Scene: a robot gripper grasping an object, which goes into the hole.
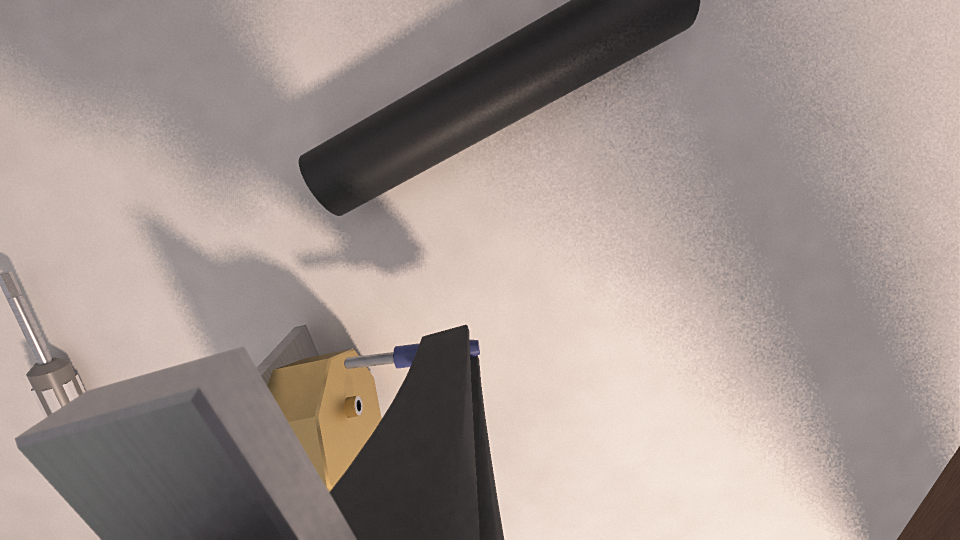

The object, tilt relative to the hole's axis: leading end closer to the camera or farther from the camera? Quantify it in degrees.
closer, 3°
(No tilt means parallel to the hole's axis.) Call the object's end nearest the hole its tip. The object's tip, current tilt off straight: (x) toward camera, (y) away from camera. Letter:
x
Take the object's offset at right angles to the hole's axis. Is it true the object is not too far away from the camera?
Yes
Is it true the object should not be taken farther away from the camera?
No
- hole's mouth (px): (358, 405)
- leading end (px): (345, 363)
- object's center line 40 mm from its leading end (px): (458, 349)
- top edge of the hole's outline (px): (358, 399)
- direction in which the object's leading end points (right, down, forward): [-0.99, 0.13, 0.02]
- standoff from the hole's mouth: 2.2 mm
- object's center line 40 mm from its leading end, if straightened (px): (456, 341)
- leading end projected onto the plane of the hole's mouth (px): (339, 364)
